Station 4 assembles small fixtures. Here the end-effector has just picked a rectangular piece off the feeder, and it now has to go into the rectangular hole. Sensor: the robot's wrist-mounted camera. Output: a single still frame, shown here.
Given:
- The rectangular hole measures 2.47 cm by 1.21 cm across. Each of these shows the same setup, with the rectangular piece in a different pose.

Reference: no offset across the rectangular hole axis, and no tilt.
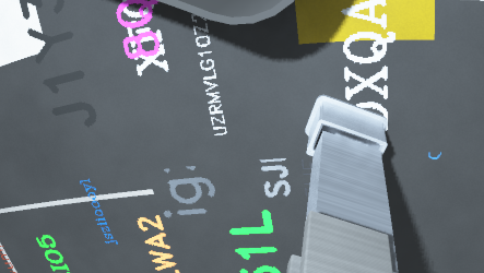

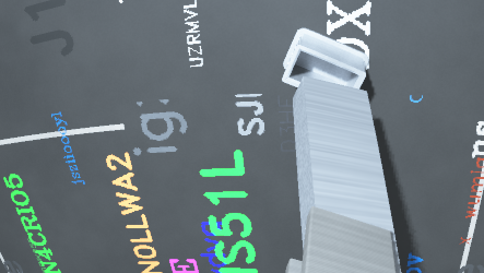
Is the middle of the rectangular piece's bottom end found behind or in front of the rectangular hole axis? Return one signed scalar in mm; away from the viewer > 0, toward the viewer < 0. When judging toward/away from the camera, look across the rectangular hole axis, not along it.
1

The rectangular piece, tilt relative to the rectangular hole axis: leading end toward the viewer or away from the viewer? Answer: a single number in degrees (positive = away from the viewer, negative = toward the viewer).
-24
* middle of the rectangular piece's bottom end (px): [329, 94]
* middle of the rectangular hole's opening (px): [323, 76]
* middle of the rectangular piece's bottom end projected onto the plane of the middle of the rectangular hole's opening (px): [330, 80]

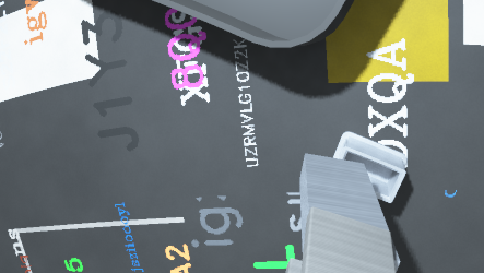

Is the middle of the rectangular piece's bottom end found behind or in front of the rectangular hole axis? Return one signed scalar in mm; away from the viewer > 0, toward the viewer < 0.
-4

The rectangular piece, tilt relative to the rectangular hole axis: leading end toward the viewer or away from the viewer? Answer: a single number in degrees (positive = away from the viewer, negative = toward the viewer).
-5
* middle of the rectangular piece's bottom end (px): [331, 171]
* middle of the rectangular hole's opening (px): [368, 175]
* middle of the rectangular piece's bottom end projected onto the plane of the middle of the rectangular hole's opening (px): [334, 161]

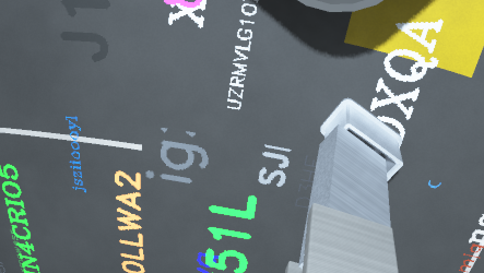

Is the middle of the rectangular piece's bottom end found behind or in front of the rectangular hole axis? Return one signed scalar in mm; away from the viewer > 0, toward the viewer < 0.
-4

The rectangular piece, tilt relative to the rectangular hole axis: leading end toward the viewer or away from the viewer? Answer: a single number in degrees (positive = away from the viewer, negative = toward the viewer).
0
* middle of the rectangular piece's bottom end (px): [353, 151]
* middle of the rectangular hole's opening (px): [363, 157]
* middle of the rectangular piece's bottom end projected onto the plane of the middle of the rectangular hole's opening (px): [352, 150]

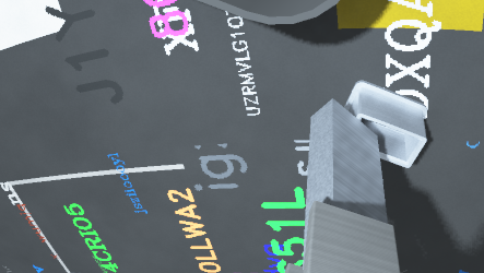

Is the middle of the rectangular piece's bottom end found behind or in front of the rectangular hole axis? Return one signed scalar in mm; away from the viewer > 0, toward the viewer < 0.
-7

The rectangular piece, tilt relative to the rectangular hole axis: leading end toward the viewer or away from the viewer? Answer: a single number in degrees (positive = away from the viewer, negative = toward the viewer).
-1
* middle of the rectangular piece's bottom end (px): [344, 126]
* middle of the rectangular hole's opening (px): [385, 141]
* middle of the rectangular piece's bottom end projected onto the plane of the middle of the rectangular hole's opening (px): [344, 124]

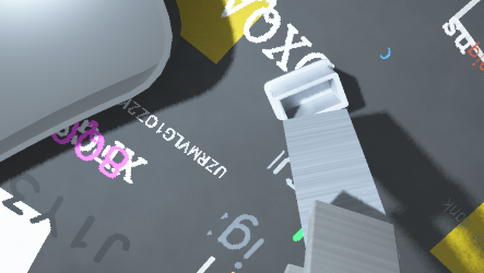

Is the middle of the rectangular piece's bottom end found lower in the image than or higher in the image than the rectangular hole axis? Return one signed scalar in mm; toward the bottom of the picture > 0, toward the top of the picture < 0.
3

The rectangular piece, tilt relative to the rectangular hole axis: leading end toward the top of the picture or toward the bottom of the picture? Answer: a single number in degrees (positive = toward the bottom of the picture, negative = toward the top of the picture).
-15
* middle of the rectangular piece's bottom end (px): [316, 126]
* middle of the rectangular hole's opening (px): [311, 101]
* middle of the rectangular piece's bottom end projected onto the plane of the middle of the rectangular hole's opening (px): [304, 107]

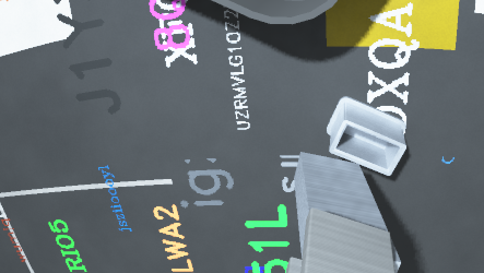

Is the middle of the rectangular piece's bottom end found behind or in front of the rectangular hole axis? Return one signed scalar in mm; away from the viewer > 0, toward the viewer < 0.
4

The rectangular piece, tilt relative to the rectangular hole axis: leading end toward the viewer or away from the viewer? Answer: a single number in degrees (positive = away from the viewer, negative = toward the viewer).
7
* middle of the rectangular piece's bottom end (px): [326, 170]
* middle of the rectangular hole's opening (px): [368, 148]
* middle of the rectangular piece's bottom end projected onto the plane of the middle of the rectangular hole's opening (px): [327, 156]

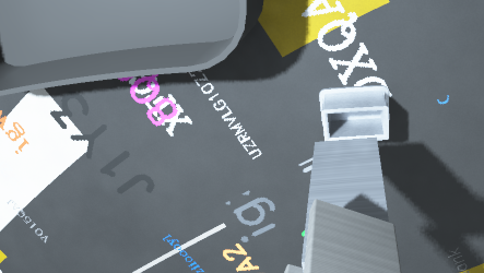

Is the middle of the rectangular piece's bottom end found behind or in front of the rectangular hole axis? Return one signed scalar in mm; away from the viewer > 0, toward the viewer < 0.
0

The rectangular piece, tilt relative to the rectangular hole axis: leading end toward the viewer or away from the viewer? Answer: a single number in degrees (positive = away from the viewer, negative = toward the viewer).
0
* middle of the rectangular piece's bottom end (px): [346, 152]
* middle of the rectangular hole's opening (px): [356, 124]
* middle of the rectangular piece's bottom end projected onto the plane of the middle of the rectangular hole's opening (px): [346, 125]
